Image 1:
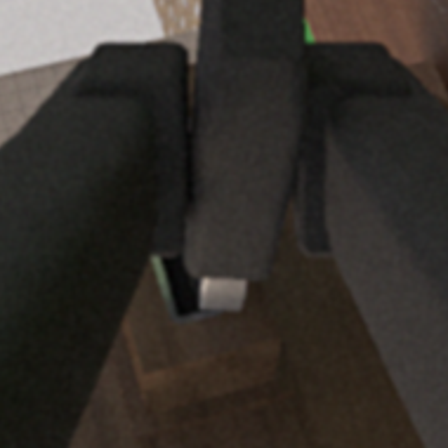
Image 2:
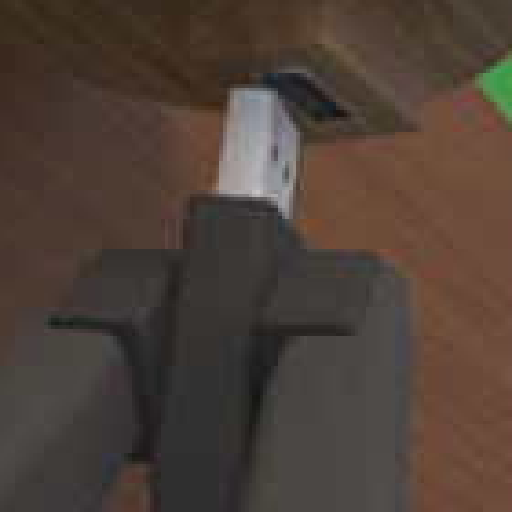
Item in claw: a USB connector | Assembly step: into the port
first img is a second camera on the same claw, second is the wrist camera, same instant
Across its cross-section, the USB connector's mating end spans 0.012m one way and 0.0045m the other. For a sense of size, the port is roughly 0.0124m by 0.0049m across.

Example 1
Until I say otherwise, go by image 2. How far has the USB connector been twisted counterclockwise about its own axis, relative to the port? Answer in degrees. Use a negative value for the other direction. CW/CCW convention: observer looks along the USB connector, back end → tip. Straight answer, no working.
-17.2
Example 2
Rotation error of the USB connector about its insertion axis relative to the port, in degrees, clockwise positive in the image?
+17.2
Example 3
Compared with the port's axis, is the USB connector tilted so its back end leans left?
Yes
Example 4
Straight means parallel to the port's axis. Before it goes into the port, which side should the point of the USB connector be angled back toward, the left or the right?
It should be angled back toward the left.
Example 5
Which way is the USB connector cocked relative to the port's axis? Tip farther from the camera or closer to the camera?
Closer
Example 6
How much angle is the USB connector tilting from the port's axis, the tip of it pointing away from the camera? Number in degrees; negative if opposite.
-1.6
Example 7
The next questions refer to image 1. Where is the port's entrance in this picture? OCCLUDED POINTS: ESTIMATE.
[183, 262]
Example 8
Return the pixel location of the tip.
[221, 259]
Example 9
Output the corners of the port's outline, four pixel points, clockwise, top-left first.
[147, 220], [189, 209], [221, 306], [177, 318]
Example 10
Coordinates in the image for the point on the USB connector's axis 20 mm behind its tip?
[235, 165]
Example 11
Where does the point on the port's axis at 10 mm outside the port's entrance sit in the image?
[183, 220]
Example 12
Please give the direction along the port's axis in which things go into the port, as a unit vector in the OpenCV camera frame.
[-0.03, 0.53, 0.85]
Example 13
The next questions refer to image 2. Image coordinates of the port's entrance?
[308, 98]
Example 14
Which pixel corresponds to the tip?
[266, 111]
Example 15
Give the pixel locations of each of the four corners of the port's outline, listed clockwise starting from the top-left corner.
[256, 76], [299, 70], [357, 118], [315, 123]
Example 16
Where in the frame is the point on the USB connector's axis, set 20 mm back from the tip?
[240, 298]
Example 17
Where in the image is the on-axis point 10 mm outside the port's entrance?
[300, 189]
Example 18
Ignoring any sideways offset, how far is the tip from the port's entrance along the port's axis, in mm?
2 mm
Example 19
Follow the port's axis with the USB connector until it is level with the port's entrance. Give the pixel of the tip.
[267, 95]
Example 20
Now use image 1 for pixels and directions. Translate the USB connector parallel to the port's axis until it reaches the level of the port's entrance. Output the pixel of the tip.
[220, 266]
